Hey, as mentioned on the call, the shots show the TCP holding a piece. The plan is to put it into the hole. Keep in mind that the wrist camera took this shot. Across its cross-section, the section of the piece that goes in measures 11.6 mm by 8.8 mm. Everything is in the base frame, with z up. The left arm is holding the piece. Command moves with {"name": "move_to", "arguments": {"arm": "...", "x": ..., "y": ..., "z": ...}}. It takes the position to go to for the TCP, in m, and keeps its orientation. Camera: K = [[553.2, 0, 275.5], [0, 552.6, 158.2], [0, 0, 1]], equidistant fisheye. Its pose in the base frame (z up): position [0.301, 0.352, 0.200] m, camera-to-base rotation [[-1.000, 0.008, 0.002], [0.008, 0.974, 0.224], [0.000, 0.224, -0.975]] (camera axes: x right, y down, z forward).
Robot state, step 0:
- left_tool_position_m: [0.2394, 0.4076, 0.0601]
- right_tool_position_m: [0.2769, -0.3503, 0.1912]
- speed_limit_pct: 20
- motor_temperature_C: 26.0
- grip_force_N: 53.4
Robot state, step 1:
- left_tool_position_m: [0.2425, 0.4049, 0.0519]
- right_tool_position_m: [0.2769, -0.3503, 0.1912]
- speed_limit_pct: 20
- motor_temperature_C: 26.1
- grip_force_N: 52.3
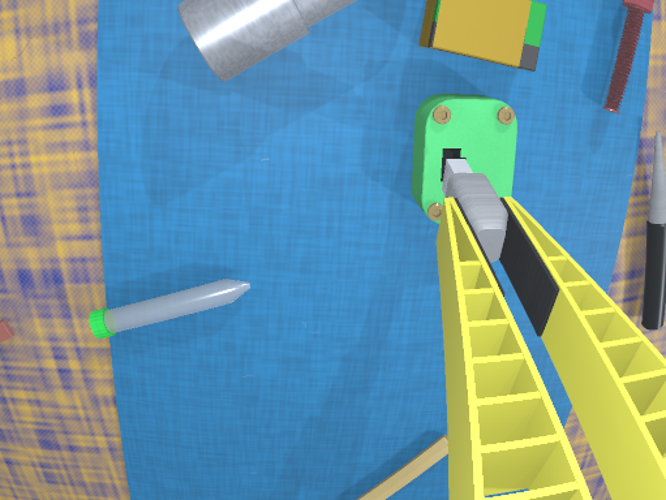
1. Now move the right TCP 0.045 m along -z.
{"name": "move_to", "arguments": {"arm": "right", "x": 0.2769, "y": -0.3503, "z": 0.1462}}
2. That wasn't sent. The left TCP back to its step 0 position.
{"name": "move_to", "arguments": {"arm": "left", "x": 0.2394, "y": 0.4076, "z": 0.0601}}
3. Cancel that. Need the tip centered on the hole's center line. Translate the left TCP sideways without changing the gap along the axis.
{"name": "move_to", "arguments": {"arm": "left", "x": 0.2403, "y": 0.4041, "z": 0.0519}}
